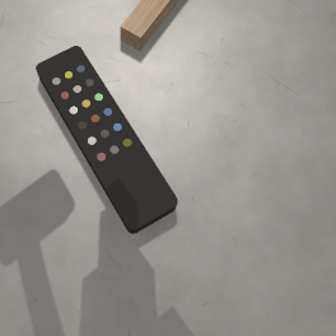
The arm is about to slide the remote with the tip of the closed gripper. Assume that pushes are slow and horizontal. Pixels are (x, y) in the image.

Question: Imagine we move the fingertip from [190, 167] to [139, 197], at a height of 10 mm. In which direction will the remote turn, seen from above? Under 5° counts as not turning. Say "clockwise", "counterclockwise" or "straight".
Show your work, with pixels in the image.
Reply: In the image, it goes mostly left.
The center of mass is at [103, 134].
The push's line passes below the center of mass.
Pushing left, below the center of mass, turns it clockwise.
Answer: clockwise
